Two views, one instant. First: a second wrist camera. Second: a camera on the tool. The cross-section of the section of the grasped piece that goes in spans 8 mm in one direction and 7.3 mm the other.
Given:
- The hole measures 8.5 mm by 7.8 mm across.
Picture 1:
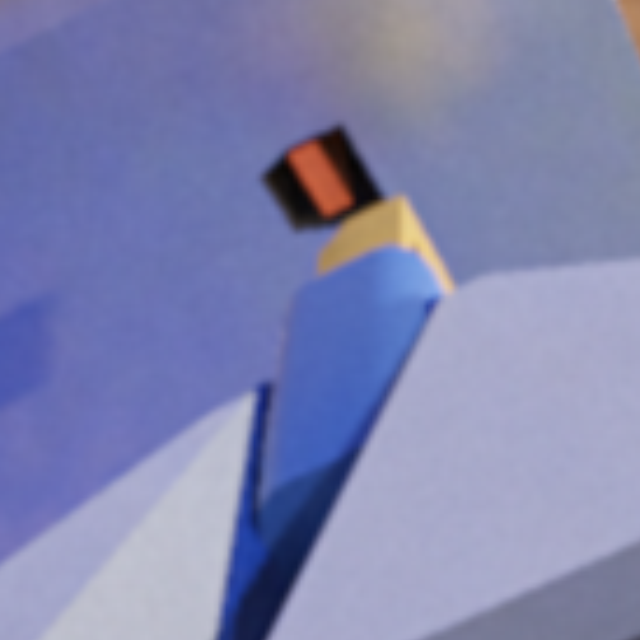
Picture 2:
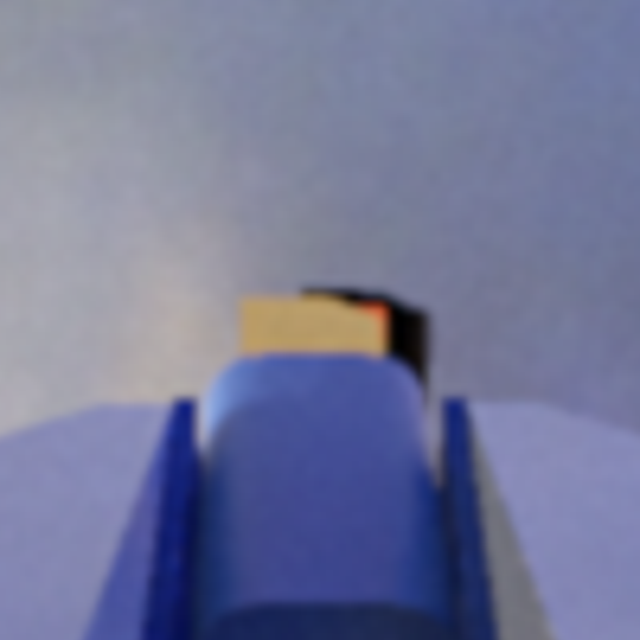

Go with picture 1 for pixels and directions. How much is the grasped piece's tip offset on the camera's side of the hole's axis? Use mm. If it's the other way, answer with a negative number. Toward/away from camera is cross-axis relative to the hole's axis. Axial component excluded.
0
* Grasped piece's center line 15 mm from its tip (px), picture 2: [315, 482]
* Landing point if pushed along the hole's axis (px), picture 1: [367, 174]
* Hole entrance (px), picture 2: [363, 362]

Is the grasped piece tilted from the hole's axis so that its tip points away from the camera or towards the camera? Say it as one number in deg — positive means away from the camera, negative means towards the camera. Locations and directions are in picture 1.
15
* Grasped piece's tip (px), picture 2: [309, 366]
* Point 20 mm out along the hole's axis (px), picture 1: [342, 351]
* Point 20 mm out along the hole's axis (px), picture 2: [387, 405]
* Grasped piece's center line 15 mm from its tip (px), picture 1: [379, 353]
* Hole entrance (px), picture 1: [321, 185]

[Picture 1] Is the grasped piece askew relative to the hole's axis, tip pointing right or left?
Right

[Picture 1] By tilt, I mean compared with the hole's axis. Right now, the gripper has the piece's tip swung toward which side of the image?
Right

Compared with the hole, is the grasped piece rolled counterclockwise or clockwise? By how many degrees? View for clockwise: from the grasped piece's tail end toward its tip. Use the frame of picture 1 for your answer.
2 degrees counterclockwise
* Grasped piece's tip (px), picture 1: [382, 261]

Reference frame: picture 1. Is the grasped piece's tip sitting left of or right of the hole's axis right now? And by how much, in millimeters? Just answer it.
4 mm right

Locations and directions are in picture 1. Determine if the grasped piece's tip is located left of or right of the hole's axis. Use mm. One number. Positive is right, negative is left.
4
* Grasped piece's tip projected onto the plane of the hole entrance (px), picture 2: [302, 346]
